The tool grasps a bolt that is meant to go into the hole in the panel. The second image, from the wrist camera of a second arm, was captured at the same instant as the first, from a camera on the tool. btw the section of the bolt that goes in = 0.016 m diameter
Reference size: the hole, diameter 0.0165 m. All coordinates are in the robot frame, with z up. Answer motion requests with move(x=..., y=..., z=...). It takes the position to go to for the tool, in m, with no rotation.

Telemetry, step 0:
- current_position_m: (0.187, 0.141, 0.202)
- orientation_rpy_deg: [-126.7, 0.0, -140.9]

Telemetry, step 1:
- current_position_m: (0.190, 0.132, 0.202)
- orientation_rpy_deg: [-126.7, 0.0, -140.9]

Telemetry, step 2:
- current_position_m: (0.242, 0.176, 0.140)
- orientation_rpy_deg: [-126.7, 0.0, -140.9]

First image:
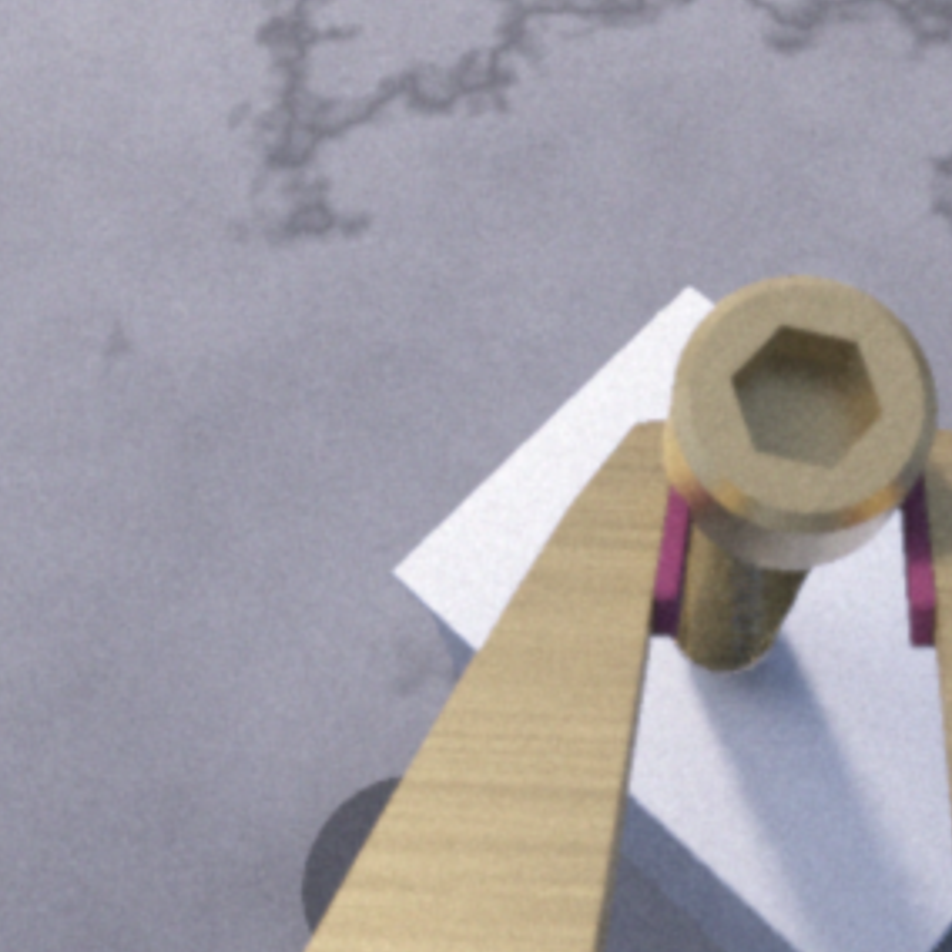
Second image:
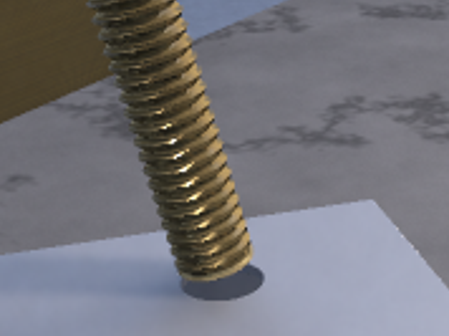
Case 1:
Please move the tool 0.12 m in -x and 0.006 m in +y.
move(x=0.122, y=0.182, z=0.140)

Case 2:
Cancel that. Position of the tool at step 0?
(0.187, 0.141, 0.202)

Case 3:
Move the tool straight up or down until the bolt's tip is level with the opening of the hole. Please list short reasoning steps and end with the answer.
Now at (0.242, 0.176, 0.140)
Move by (0.000, 0.000, -0.004)
x: 0.242 + 0.000 = 0.242
y: 0.176 + 0.000 = 0.176
z: 0.140 - 0.004 = 0.136
So: move(x=0.242, y=0.176, z=0.136)
